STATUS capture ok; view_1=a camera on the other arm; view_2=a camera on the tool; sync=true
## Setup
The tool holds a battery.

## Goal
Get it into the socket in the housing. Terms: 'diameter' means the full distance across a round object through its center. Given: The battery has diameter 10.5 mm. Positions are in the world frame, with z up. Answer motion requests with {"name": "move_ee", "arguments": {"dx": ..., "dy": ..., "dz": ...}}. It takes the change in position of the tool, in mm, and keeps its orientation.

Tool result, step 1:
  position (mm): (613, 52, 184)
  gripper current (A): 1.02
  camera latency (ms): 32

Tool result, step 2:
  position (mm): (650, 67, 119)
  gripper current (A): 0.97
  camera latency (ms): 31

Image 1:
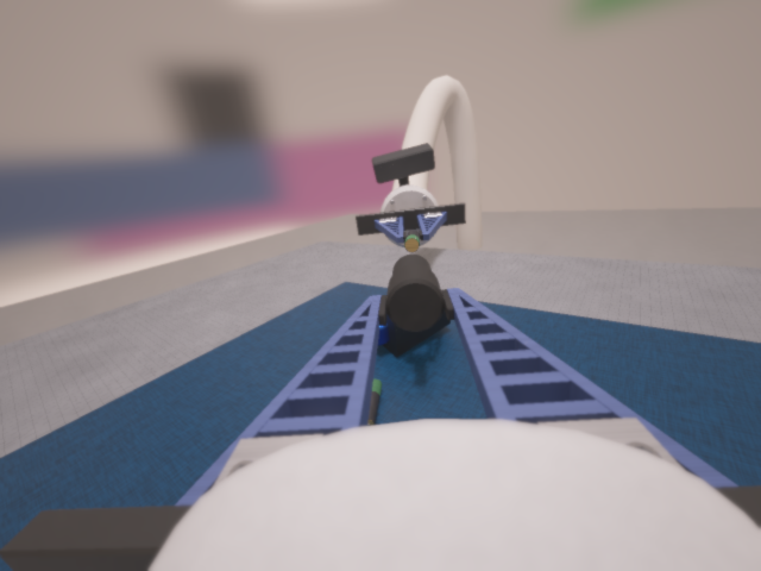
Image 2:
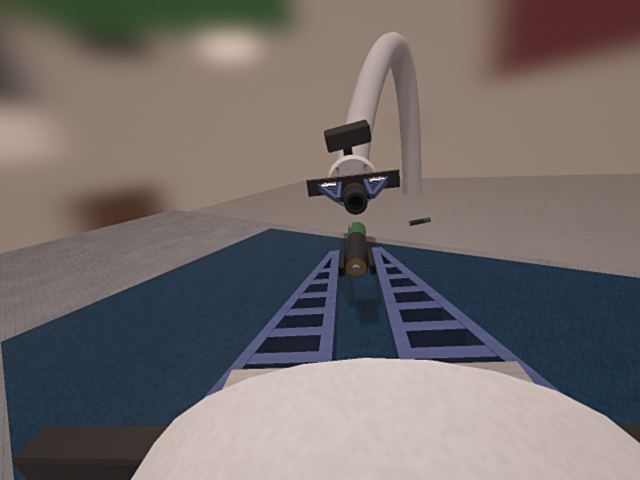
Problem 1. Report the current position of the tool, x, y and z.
(650, 67, 119)
